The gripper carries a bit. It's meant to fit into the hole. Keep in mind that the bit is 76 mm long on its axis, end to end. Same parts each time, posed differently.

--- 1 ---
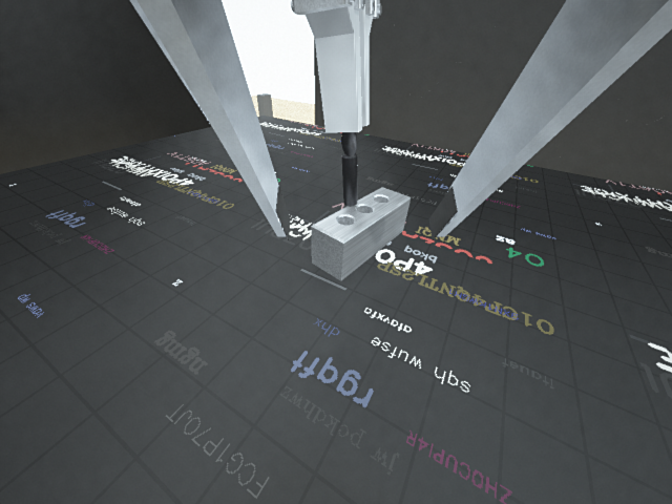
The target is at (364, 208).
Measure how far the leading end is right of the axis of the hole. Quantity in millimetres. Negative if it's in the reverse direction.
-10.1

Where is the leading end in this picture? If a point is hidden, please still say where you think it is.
(350, 204)

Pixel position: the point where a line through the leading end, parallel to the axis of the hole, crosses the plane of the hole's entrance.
(350, 205)

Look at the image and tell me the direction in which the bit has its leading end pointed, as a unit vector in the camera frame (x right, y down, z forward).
[0.06, 0.81, 0.59]

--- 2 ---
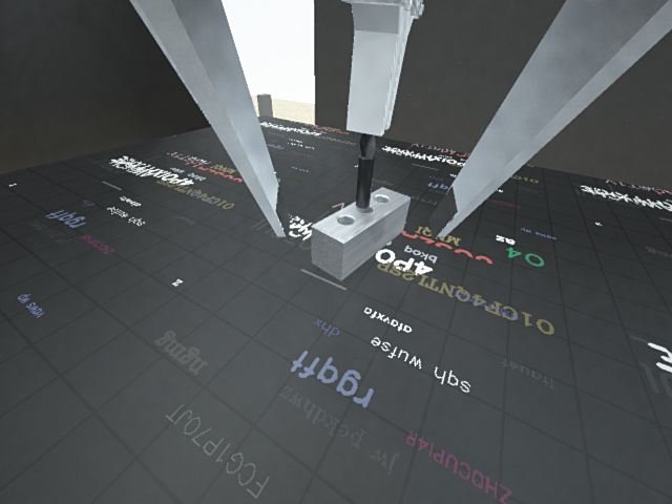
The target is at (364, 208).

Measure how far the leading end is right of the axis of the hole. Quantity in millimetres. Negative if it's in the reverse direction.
-1.8

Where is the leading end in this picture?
(362, 206)

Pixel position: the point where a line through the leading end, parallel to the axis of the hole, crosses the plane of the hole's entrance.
(362, 209)

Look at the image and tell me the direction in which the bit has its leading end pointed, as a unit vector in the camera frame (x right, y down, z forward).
[-0.02, 0.80, 0.60]

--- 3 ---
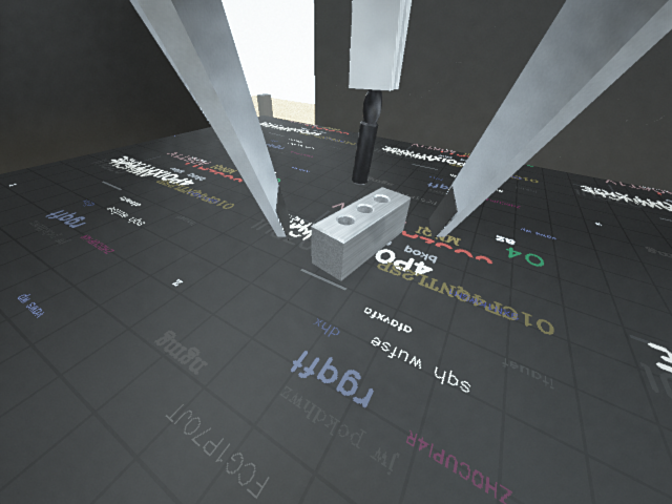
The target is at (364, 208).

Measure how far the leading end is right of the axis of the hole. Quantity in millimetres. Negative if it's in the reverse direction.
-5.6

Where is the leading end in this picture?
(359, 182)

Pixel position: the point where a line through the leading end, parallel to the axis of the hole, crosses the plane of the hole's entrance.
(355, 214)

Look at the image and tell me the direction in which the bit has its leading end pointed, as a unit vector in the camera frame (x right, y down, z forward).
[-0.11, 0.78, 0.62]

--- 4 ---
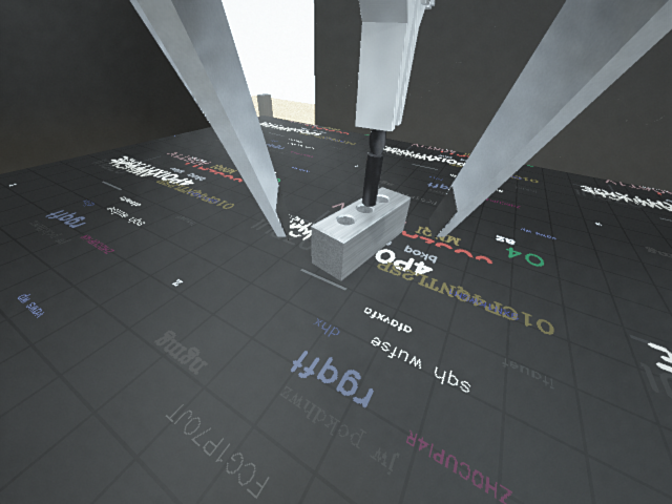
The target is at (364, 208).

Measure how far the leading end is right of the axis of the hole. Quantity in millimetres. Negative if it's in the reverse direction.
2.3

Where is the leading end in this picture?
(368, 204)

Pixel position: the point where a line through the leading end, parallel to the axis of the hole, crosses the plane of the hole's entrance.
(367, 211)

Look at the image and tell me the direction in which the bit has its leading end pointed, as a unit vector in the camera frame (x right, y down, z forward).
[-0.04, 0.79, 0.61]

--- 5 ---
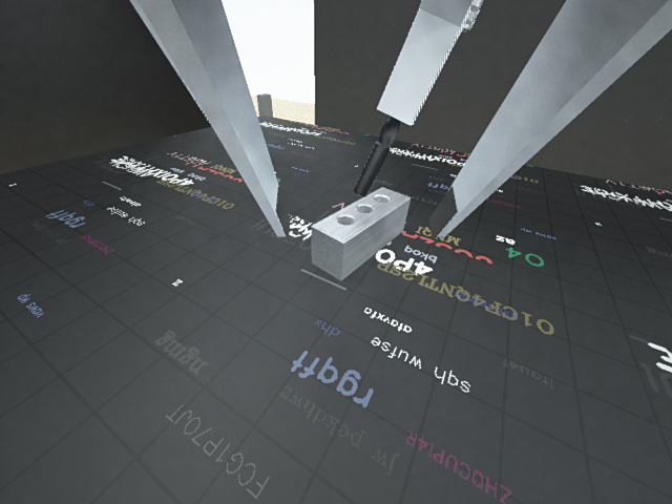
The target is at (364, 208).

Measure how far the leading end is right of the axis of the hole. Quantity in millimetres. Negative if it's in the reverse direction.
-4.5

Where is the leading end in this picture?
(359, 194)

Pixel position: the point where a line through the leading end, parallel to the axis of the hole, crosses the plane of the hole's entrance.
(358, 209)

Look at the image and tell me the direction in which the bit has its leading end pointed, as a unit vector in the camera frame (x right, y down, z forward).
[-0.37, 0.76, 0.53]

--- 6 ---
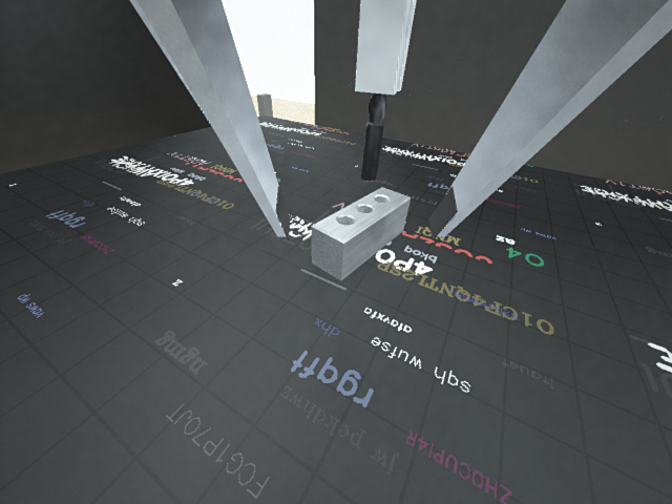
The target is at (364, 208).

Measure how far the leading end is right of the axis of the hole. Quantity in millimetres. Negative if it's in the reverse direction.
0.0

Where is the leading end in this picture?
(368, 179)

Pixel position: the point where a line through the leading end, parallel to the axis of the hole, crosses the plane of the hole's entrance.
(364, 208)

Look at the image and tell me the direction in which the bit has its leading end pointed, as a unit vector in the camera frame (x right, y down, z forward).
[-0.04, 0.79, 0.61]

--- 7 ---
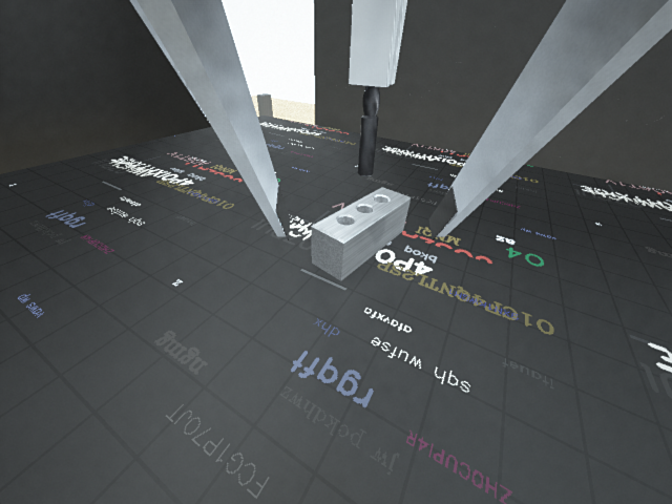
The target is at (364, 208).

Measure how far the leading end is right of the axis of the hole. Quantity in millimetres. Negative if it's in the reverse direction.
-2.5

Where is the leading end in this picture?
(365, 174)

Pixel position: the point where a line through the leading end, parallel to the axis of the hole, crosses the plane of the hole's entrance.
(361, 207)

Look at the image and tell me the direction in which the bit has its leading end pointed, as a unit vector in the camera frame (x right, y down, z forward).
[-0.02, 0.83, 0.56]

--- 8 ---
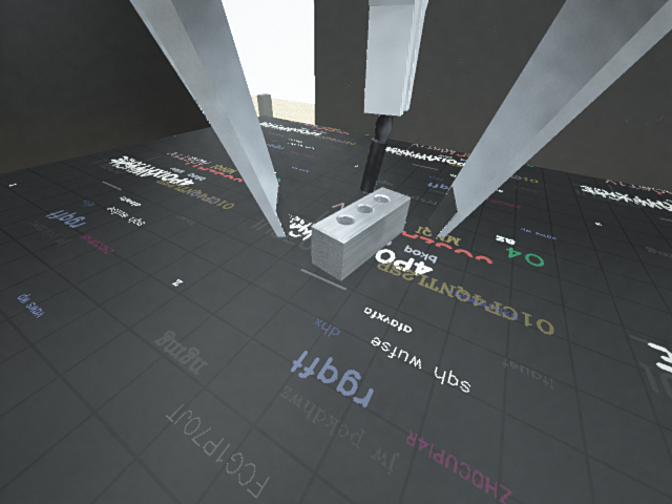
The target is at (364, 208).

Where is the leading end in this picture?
(366, 190)

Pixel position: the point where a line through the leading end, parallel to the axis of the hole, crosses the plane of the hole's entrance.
(364, 206)

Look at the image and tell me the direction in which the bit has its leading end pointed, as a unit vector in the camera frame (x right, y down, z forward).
[-0.16, 0.76, 0.63]
